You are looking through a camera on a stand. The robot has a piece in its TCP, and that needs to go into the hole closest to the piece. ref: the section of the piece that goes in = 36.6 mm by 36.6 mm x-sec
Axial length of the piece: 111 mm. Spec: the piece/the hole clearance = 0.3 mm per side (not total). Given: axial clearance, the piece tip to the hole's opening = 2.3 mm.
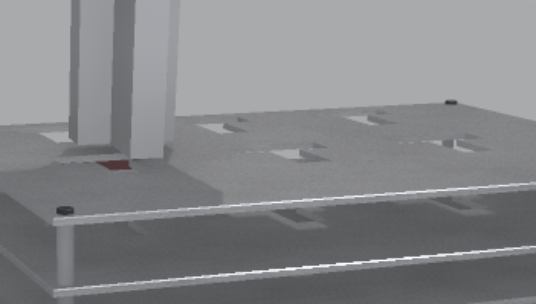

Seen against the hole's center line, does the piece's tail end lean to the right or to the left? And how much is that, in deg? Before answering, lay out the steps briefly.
Leading end at (131, 146)
50 mm back along its center line: (135, 4)
If it were straight, that would be at (132, 3)
The difference has a component of 3.0 px to the right
At about 2.88 px/mm, that's 3.0 / 2.88 = 1.0 mm
Its tail end leans asin(1.0 / 50) = 1° that way, so its leading end points to the left
So: 1° right
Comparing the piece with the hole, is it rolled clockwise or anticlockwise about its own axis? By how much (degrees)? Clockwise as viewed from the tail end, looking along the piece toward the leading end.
3° clockwise
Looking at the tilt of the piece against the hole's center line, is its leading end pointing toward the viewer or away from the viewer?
Away
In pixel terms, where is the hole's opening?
(117, 163)
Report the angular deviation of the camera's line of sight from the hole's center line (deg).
80
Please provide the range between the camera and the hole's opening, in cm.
48.0 cm
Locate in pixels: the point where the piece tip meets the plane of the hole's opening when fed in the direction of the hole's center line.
(131, 153)
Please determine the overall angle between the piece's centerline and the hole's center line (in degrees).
3
